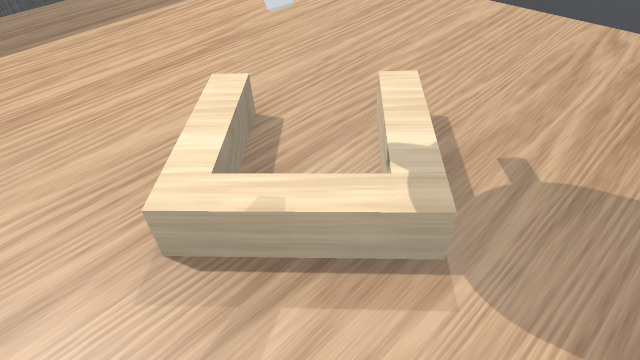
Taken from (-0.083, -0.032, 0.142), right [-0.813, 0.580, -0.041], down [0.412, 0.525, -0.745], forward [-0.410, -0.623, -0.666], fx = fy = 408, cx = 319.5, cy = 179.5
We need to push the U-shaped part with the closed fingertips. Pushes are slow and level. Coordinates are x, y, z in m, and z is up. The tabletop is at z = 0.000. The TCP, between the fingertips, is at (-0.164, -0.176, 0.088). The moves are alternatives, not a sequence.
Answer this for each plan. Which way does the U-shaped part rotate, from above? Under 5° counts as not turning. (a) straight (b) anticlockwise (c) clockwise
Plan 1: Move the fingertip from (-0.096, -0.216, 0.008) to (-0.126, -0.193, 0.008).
a
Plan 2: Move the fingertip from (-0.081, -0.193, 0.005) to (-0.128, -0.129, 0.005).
b
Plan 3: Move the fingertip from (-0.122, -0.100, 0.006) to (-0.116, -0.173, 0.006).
c
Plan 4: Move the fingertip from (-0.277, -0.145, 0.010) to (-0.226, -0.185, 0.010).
b
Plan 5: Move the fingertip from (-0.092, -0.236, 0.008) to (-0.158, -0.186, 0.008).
c
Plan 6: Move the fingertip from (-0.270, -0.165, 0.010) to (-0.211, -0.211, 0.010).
b
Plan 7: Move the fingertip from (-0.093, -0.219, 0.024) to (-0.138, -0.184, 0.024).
a
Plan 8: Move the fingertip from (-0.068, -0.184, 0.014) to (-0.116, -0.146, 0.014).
b
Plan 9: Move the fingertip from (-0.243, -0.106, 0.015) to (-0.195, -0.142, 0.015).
a
